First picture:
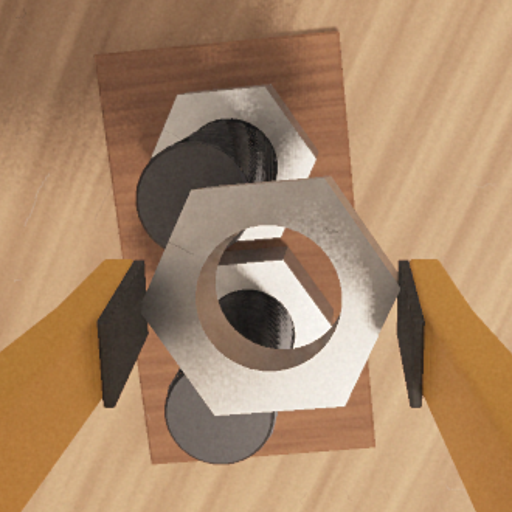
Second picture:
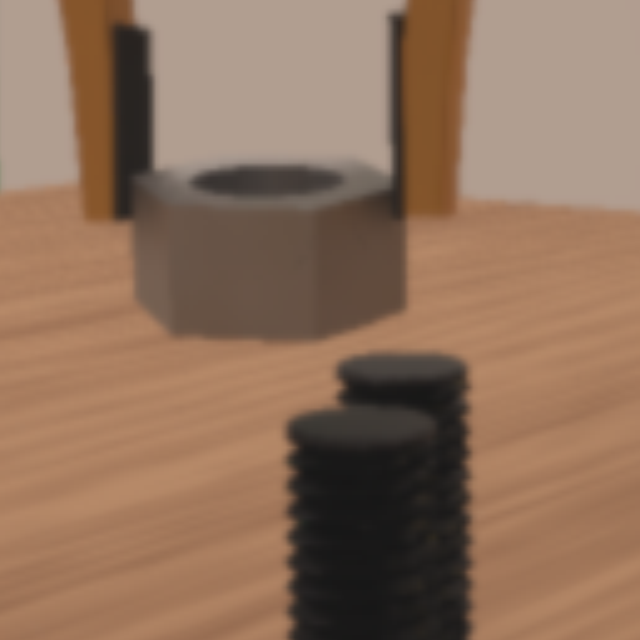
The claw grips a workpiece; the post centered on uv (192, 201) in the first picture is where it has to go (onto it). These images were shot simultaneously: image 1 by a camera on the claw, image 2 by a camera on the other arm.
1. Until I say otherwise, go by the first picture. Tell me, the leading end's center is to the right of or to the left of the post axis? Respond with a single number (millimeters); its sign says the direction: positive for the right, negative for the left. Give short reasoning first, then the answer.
Leading end at (281, 284), post at (192, 201)
Gap along the axis ≈ 12.1 mm
Pushed straight on, it lands at (286, 268)
Its miss has a component of 92.2 px to the right
Scale that way ≈ 6.01 px/mm
Offset = 92.2 / 6.01 = 15.3 mm
So: 15.3
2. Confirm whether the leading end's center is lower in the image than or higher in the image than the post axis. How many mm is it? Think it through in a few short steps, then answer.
Leading end at (281, 284), post at (192, 201)
Gap along the axis ≈ 12.1 mm
Pushed straight on, it lands at (286, 268)
Its miss has a component of 66.2 px toward the bottom of the picture
Scale that way ≈ 5.95 px/mm
Offset = 66.2 / 5.95 = 11.1 mm
So: lower, 11.1 mm
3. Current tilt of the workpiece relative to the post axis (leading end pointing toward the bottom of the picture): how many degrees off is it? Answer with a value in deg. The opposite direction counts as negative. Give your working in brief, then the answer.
Leading end at (281, 284)
10 mm back along its center line: (274, 292)
If it were straight, that would be at (276, 299)
The difference has a component of 6.6 px toward the top of the picture
At about 6.65 px/mm, that's 6.6 / 6.65 = 1.0 mm
Its back end leans asin(1.0 / 10) = 6° that way, so its leading end points toward the bottom of the picture
So: 6
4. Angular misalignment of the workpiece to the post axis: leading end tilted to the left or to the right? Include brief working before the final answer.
Leading end at (281, 284)
10 mm back along its center line: (274, 292)
If it were straight, that would be at (276, 299)
The difference has a component of 2.1 px to the left
At about 6.83 px/mm, that's 2.1 / 6.83 = 0.3 mm
Its back end leans asin(0.3 / 10) = 2° that way, so its leading end points to the right
So: right
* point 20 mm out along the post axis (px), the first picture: (171, 221)
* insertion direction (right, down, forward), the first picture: [0.03, -0.23, 0.97]
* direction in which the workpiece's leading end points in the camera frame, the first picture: [0.06, -0.13, 0.99]
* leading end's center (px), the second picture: (268, 306)
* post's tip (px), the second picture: (361, 421)
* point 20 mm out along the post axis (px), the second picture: (358, 262)
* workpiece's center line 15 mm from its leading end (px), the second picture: (266, 195)
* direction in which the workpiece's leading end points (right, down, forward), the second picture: [0.02, 0.98, 0.17]
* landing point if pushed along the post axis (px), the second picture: (270, 397)
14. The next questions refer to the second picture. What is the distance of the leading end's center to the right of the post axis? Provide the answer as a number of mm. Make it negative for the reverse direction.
-11.7
